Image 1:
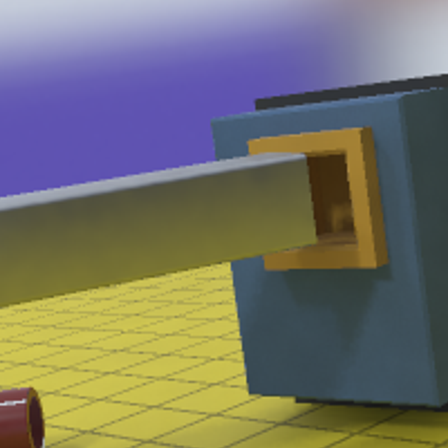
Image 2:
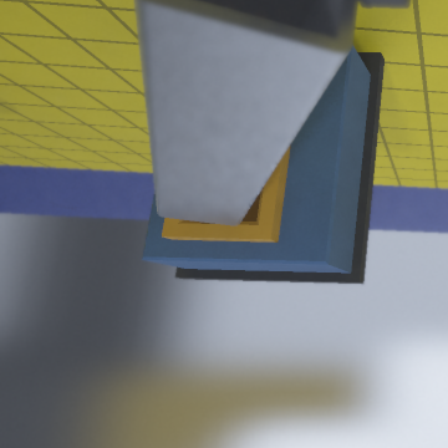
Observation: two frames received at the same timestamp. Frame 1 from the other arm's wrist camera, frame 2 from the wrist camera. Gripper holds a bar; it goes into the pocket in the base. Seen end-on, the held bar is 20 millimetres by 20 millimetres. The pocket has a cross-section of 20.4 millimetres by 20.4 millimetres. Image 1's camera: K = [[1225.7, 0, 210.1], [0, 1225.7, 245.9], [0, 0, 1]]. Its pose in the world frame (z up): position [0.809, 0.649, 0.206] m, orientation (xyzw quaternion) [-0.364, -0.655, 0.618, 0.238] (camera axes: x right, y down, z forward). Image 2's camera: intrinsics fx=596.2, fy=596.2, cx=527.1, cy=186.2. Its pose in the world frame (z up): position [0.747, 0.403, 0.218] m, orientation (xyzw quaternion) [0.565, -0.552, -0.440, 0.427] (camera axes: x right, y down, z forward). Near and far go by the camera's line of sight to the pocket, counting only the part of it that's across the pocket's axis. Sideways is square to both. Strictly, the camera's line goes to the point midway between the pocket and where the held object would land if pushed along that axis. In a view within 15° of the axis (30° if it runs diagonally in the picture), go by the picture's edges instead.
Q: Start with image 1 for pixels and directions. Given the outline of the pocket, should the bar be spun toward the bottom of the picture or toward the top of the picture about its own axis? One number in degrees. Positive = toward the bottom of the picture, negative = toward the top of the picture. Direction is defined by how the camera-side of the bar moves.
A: -1

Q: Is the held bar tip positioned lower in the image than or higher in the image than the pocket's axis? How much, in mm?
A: higher, 2.1 mm

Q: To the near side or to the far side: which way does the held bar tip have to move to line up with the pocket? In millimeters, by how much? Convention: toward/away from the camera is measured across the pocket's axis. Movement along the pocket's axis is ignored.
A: far side, 1.1 mm

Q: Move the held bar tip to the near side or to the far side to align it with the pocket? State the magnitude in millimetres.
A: far side, 1.1 mm

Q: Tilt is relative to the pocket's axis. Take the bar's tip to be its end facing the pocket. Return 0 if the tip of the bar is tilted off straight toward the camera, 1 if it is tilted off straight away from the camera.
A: 0

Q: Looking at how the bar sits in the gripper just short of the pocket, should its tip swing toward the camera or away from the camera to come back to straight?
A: Its tip should swing 30° away from the camera.
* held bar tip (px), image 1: (291, 197)
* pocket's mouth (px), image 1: (310, 202)
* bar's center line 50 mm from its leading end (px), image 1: (74, 237)
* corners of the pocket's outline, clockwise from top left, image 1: (268, 161), (342, 154), (353, 245), (279, 247)
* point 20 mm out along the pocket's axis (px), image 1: (258, 216)
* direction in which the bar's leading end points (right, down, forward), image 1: [0.92, -0.18, 0.34]
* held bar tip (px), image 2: (206, 185)
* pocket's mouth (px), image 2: (224, 185)
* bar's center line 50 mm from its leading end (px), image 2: (218, 134)
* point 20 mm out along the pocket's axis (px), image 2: (185, 165)
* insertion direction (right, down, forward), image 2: [0.00, 0.25, 0.97]
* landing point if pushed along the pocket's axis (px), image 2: (220, 192)
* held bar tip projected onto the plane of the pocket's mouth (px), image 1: (311, 192)
